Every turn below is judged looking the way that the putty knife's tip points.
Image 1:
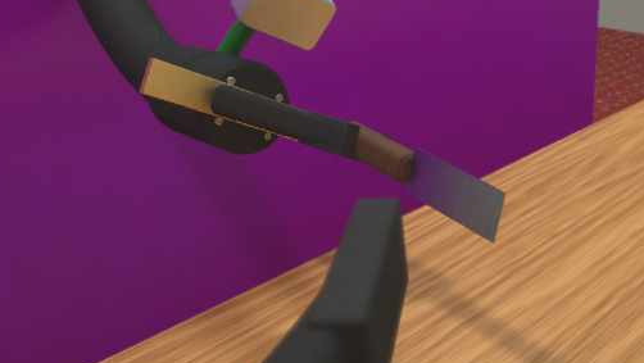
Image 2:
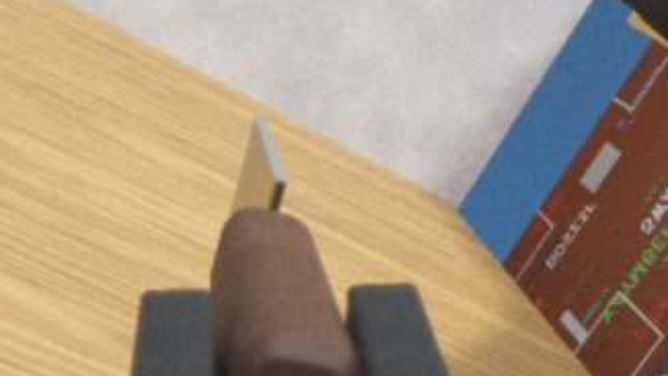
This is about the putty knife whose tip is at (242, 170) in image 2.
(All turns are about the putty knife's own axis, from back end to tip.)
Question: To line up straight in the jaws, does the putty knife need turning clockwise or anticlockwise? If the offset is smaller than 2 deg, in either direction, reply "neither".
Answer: anticlockwise
